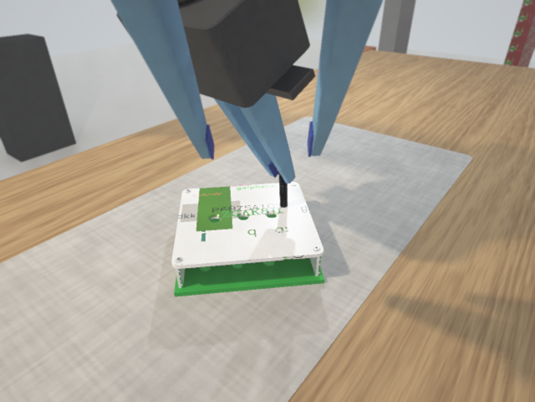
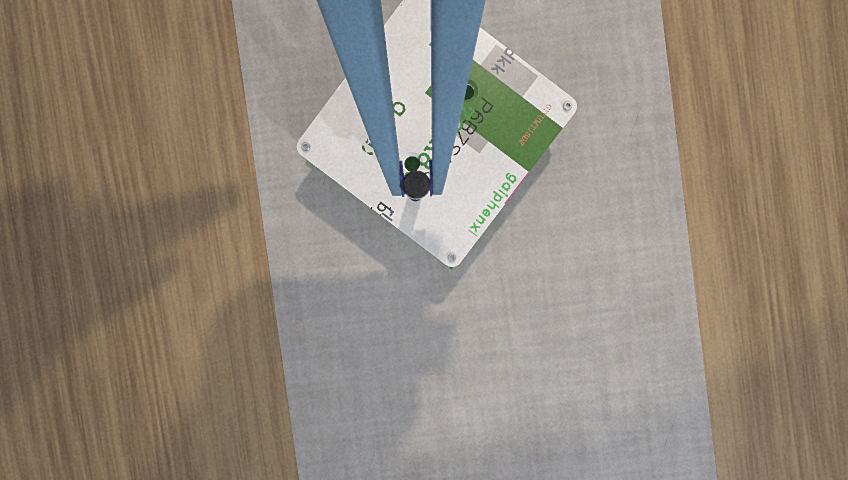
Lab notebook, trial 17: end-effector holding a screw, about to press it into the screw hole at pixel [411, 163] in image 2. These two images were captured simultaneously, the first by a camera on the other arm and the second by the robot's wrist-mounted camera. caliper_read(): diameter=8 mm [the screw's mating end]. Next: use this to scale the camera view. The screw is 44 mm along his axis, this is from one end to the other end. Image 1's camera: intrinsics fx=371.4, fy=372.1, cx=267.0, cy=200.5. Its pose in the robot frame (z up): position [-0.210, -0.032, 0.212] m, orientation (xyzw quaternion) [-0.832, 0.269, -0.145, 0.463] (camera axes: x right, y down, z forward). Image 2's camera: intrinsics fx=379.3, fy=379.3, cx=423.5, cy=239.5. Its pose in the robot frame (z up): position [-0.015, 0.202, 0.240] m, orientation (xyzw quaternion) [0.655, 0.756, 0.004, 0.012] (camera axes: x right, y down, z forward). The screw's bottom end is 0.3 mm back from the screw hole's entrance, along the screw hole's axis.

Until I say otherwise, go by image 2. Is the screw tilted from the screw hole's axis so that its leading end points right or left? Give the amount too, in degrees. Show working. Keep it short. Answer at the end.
Leading end at [415, 194]
30 mm back along its center line: [416, 187]
If it were straight, that would be at [413, 188]
The difference has a component of 2.8 px right
At about 2.12 px/mm, that's 2.8 / 2.12 = 1.3 mm
Its top leans asin(1.3 / 30) = 2° that way, so its leading end points left
=> 2° left
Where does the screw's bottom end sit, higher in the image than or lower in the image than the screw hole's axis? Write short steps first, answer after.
Leading end at [415, 194], screw hole at [411, 163]
Gap along the axis ≈ 0.3 mm
Pushed straight in, it lands at [415, 194]
Its miss has a component of 31.2 px down in the image
Scale that way ≈ 1.82 px/mm
Offset = 31.2 / 1.82 = 17.1 mm
=> lower
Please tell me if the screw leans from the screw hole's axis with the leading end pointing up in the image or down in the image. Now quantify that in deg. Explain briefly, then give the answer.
Leading end at [415, 194]
30 mm back along its center line: [416, 187]
If it were straight, that would be at [413, 188]
The difference has a component of 0.2 px up in the image
At about 2.12 px/mm, that's 0.2 / 2.12 = 0.1 mm
Its top leans asin(0.1 / 30) = 0° that way
=> 0°
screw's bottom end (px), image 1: [283, 205]
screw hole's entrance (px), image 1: [271, 214]
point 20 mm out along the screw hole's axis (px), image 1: [271, 194]
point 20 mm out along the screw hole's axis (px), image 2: [410, 156]
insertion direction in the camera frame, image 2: [0.01, -0.02, 1.00]
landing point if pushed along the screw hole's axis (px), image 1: [283, 205]
